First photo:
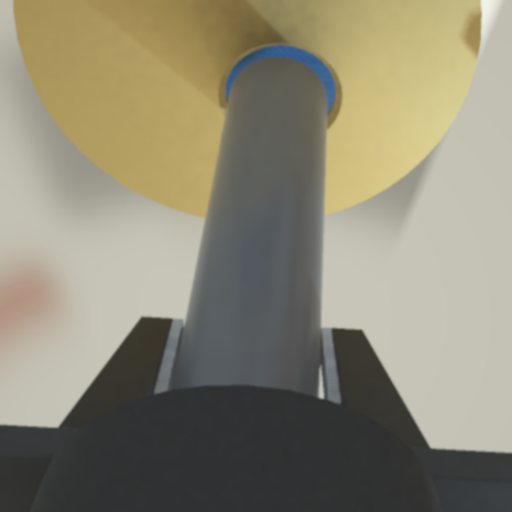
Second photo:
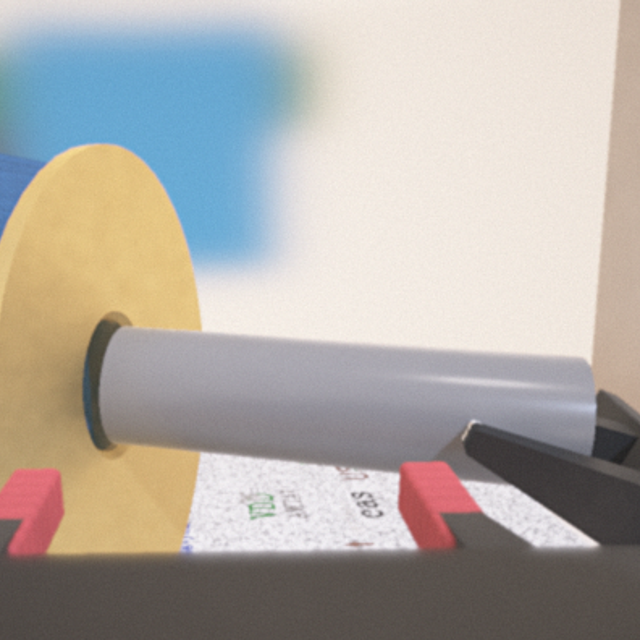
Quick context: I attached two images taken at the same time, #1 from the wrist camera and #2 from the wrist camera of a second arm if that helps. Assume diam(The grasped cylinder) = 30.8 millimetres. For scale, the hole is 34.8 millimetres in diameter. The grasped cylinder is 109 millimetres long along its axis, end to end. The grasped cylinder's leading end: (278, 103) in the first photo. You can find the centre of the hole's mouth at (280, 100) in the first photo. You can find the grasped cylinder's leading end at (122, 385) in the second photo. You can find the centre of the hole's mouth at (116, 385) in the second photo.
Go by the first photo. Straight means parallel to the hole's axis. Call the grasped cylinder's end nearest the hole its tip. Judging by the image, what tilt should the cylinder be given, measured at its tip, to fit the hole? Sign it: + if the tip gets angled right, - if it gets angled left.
-2.4°
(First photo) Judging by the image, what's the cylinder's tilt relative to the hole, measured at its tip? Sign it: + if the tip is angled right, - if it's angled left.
2.4°
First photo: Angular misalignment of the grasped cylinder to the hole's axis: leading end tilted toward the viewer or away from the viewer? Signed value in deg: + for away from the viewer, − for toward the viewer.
4.1
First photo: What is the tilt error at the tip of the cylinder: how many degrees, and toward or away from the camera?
4.1° away from the camera
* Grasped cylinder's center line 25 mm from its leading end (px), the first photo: (272, 156)
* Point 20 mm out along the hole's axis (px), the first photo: (278, 145)
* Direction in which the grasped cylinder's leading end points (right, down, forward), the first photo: [0.08, -0.82, 0.56]
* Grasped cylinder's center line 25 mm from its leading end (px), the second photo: (215, 393)
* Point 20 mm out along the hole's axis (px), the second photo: (189, 387)
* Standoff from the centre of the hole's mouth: 1.4 mm
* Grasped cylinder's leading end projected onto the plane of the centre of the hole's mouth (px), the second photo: (117, 384)
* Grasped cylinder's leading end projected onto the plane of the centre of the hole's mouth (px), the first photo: (278, 100)
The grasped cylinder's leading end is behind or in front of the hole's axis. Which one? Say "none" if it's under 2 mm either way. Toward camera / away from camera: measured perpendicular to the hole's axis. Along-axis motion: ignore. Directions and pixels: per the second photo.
none
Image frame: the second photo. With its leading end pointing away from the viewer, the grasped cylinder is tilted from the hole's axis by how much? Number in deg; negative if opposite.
-3.3
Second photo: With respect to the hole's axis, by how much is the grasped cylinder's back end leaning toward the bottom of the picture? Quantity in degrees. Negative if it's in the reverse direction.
3.4
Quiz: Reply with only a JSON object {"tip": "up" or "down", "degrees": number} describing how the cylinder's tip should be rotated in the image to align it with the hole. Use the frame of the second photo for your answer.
{"tip": "down", "degrees": 3.4}
